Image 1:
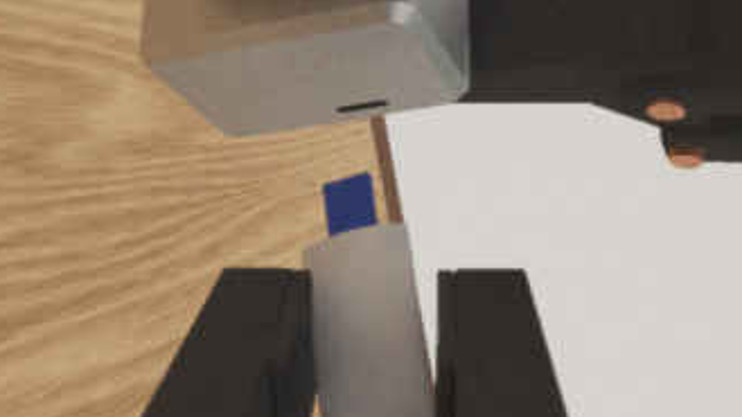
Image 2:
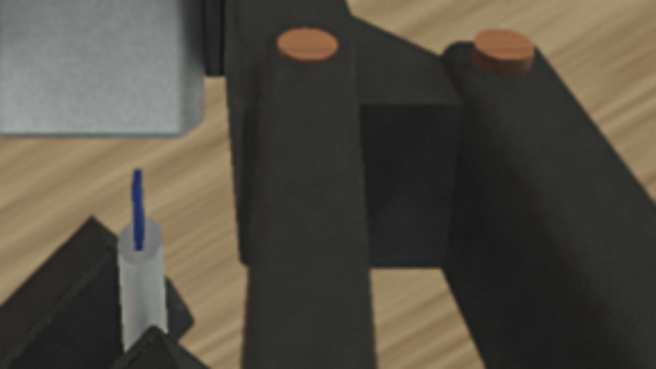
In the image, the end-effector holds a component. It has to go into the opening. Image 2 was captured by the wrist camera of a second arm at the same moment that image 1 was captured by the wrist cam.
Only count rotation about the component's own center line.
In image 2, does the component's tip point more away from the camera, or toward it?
toward
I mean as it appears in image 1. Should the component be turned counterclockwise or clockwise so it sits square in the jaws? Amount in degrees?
clockwise, 21°
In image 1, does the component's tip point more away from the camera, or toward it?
away
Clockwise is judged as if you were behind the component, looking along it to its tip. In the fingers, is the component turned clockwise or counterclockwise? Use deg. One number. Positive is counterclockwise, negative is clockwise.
+21
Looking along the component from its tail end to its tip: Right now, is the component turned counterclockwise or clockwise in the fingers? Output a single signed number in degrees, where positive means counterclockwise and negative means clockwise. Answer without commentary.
+21
